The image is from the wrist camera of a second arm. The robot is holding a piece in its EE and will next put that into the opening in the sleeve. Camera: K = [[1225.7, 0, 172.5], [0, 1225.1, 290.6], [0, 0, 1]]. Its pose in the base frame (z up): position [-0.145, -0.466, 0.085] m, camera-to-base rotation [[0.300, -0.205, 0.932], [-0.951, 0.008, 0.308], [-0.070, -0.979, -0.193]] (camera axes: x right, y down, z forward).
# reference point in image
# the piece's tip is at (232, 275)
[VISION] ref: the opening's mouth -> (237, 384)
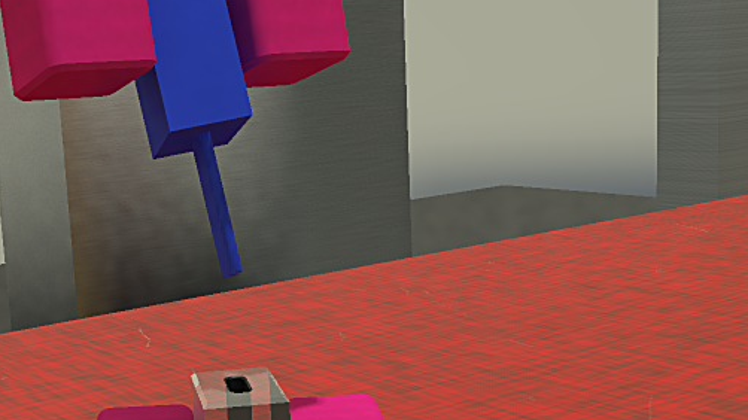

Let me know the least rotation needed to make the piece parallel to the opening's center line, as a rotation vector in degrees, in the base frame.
[13, -11, 0]
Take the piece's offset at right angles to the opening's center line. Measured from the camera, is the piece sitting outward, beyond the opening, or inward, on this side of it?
Inward
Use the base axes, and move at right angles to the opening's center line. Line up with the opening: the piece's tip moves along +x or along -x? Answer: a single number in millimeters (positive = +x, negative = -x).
1
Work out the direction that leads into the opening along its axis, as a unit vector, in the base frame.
[0.00, 0.01, -1.00]
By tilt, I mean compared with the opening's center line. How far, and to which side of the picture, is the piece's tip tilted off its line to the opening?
10° to the right
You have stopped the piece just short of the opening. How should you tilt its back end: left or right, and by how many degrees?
Right, 10°
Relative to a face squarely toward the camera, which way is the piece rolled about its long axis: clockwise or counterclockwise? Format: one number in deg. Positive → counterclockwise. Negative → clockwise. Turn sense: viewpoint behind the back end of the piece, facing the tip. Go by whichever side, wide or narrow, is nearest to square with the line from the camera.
12
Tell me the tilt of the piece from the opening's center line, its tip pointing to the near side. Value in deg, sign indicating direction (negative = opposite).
14
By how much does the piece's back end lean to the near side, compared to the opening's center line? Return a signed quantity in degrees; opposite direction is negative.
-14
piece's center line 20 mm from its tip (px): (181, 58)
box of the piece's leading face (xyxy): [222, 270, 243, 279]
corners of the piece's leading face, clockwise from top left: (222, 279), (231, 273), (243, 270), (233, 276)
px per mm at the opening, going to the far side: 3.0
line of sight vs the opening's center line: 74°
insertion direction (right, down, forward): [0.06, 0.98, 0.19]
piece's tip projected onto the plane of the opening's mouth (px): (239, 387)
